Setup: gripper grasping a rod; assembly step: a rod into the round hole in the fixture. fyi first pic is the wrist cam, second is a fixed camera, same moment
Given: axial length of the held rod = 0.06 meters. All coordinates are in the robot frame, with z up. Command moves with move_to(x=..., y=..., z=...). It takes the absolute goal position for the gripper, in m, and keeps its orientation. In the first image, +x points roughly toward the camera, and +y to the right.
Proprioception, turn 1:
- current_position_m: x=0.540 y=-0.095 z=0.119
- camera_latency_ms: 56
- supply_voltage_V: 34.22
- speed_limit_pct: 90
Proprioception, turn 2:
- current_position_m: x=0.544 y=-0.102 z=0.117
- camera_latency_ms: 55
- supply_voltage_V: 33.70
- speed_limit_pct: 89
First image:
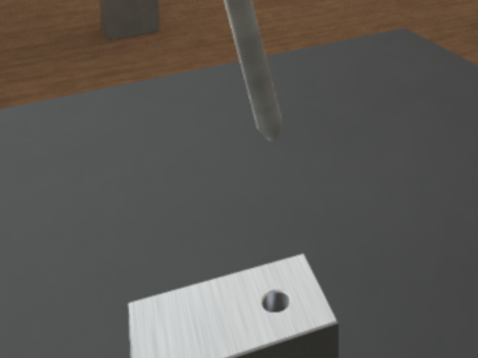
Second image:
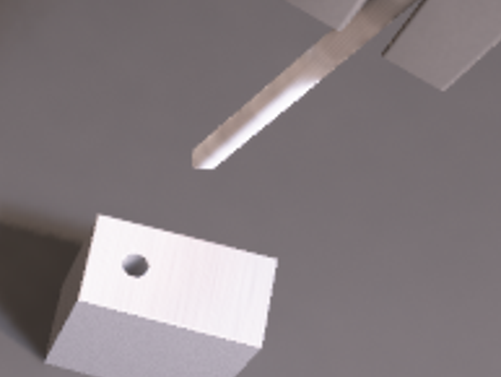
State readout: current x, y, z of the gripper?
x=0.544 y=-0.102 z=0.117

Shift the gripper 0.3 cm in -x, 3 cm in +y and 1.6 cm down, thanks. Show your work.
Now at x=0.544 y=-0.102 z=0.117
Move by x=-0.003 y=0.030 z=-0.016
x: 0.544 - 0.003 = 0.541
y: -0.102 + 0.030 = -0.072
z: 0.117 - 0.016 = 0.101
Answer: move_to(x=0.541, y=-0.072, z=0.101)
